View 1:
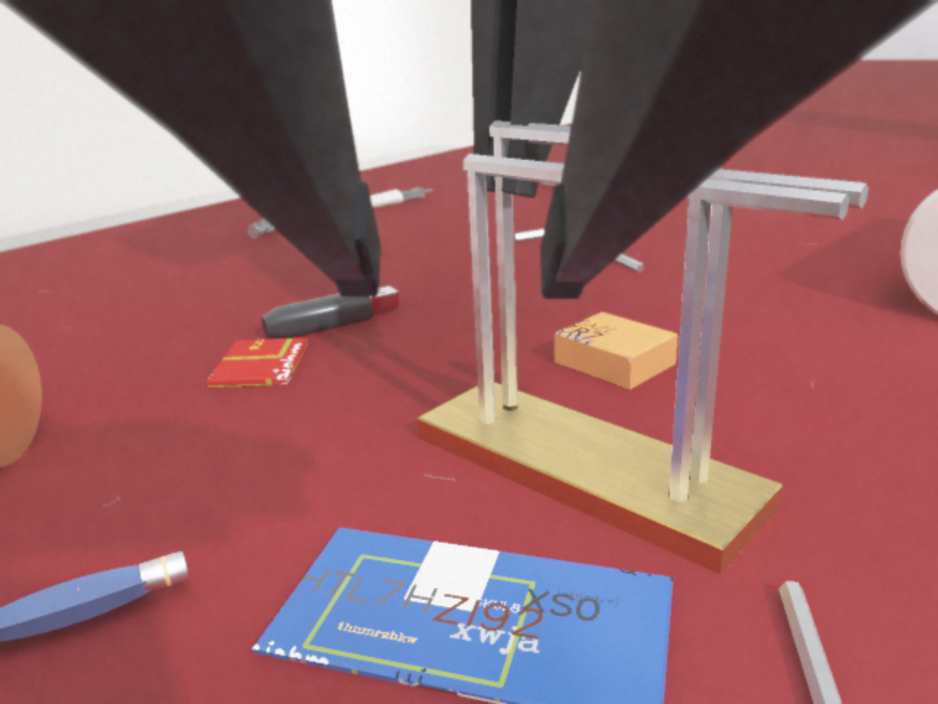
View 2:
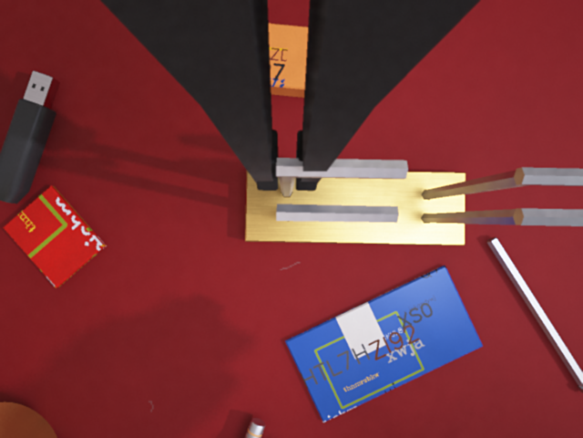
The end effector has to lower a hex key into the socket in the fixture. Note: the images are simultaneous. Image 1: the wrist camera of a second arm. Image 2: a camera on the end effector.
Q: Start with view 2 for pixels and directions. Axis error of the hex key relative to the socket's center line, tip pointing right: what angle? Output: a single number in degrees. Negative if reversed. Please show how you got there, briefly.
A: Tip at (286, 191)
50 mm back along its center line: (287, 178)
If it were straight, that would be at (287, 178)
The difference has a component of 0.0 px left
At about 3.66 px/mm, that's 0.0 / 3.66 = 0.0 mm
Its back end leans asin(0.0 / 50) = 0° that way
Final answer: 0

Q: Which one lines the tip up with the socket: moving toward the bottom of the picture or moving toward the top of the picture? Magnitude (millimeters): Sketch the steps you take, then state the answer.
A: Tip at (286, 191), socket at (286, 192)
Gap along the axis ≈ 1.0 mm
Pushed straight in, it lands at (286, 191)
Its miss has a component of 0.3 px toward the top of the picture
Scale that way ≈ 2.51 px/mm
Offset = 0.3 / 2.51 = 0.1 mm
Final answer: Down, 0.1 mm

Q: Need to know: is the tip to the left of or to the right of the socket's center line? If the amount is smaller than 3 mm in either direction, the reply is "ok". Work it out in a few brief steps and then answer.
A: Tip at (286, 191), socket at (286, 192)
Gap along the axis ≈ 1.0 mm
Pushed straight in, it lands at (286, 191)
Its miss has a component of 0.0 px left
Scale that way ≈ 2.5 px/mm
Offset = 0.0 / 2.5 = 0.0 mm
Final answer: ok
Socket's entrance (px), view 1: (510, 407)
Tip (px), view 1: (510, 403)
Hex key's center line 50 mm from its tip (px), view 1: (505, 225)
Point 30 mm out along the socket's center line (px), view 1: (507, 305)
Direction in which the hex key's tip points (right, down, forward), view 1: [0.05, 0.91, 0.40]
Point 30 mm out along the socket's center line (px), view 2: (286, 185)
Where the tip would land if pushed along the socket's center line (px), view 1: (510, 406)
